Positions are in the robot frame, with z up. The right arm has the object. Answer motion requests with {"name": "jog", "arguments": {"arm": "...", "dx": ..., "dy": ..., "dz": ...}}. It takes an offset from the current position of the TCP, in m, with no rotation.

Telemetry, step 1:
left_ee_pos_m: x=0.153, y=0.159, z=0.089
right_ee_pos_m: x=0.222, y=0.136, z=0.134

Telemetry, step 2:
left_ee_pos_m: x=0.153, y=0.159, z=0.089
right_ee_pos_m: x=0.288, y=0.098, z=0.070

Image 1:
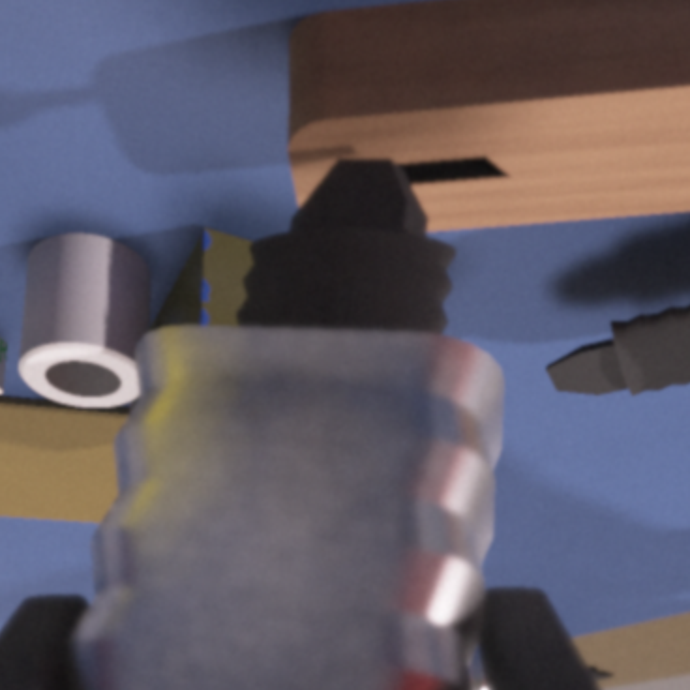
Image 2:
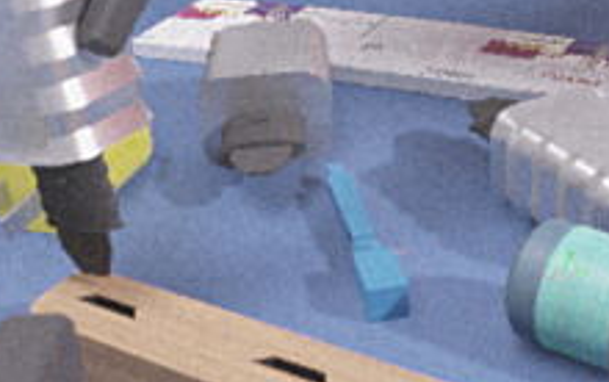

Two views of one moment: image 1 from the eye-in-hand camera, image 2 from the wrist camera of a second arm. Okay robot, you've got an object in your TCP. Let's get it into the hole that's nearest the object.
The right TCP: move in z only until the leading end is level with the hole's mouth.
{"name": "jog", "arguments": {"arm": "right", "dx": 0.000, "dy": 0.000, "dz": -0.002}}
